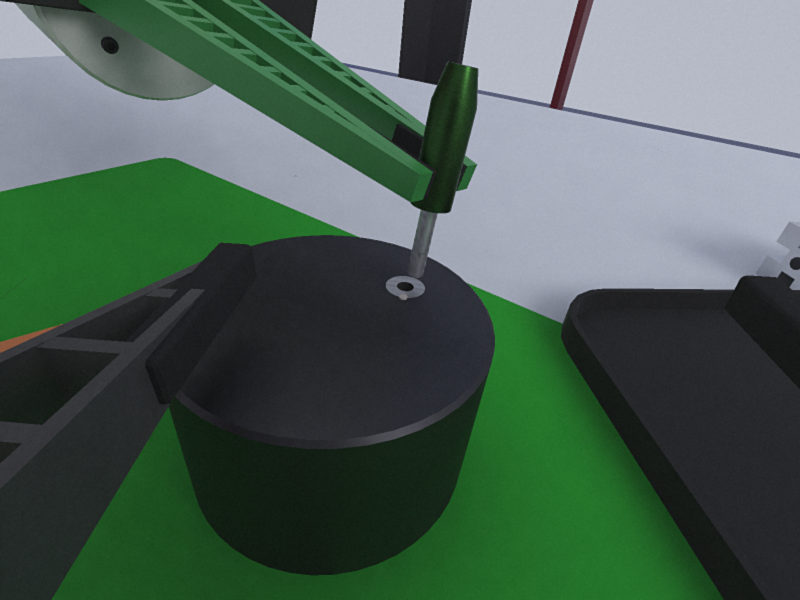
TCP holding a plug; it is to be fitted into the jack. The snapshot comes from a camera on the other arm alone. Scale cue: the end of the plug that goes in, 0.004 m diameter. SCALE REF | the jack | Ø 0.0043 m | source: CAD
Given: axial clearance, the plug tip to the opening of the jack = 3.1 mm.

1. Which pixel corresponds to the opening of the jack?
(405, 286)
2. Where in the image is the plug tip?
(414, 275)
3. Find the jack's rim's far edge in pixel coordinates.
(406, 282)
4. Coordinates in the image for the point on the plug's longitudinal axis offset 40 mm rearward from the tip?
(454, 101)
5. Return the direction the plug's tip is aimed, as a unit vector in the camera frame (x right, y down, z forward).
[-0.19, 0.85, 0.50]
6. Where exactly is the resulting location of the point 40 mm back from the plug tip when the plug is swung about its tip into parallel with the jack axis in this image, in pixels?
(437, 101)
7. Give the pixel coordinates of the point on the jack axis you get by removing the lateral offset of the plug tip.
(406, 276)
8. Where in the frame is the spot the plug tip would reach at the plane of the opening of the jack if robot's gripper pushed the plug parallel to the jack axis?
(413, 285)
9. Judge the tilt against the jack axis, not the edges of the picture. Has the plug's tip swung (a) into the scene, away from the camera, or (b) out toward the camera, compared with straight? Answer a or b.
b
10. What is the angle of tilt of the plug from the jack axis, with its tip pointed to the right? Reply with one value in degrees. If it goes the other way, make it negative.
-5
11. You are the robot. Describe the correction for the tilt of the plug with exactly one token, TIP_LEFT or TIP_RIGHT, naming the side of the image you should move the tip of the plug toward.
TIP_RIGHT
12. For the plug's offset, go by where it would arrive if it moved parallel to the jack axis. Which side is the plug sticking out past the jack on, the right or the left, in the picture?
right
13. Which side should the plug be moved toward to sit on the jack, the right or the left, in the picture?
left
